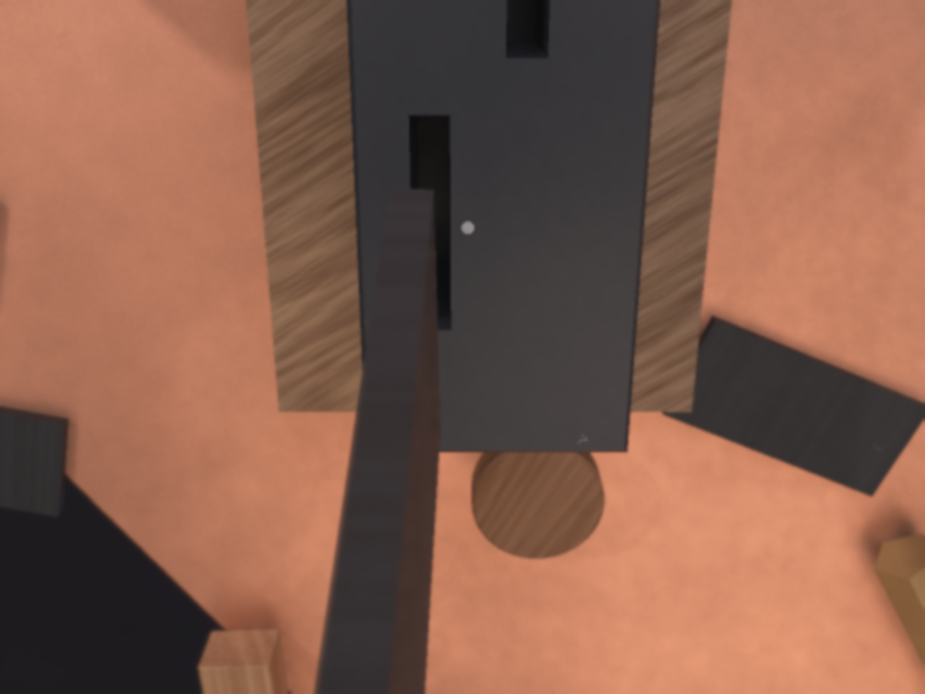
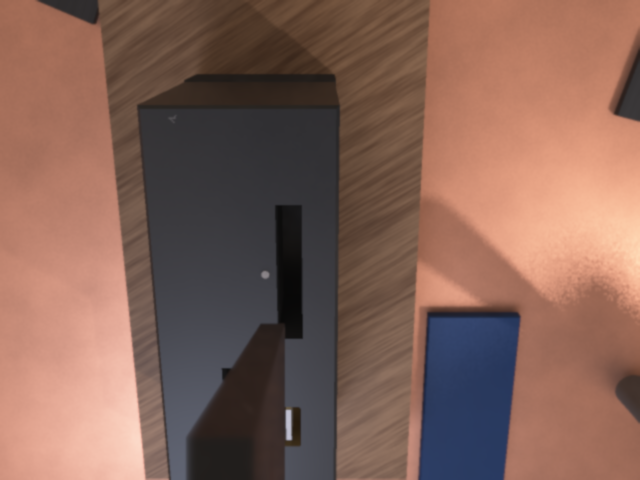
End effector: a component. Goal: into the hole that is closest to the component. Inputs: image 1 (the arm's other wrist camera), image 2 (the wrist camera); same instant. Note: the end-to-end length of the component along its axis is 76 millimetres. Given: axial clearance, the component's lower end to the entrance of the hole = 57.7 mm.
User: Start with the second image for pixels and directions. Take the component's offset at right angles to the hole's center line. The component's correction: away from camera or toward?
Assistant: Toward the camera.
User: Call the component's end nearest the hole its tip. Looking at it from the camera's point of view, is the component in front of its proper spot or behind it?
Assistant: behind
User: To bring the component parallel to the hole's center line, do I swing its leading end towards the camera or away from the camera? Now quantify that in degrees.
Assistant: 20° towards
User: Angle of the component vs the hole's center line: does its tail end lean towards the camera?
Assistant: yes
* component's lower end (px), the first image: [418, 323]
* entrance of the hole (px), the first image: [430, 227]
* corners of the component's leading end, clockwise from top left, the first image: [389, 188], [433, 188], [440, 431], [405, 431]
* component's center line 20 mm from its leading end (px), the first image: [404, 465]
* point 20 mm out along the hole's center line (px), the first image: [426, 263]
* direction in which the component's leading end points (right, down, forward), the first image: [0.03, -0.67, 0.74]
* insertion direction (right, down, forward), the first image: [0.00, -0.38, 0.93]
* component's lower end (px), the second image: [272, 421]
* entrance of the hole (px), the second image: [289, 274]
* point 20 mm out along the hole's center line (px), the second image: [285, 306]
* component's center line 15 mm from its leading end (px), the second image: [268, 445]
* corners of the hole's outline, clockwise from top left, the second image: [274, 204], [301, 204], [302, 339], [277, 339]
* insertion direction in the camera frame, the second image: [0.00, -0.32, 0.95]
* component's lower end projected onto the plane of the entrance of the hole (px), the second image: [288, 292]
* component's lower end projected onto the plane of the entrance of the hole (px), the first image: [433, 197]
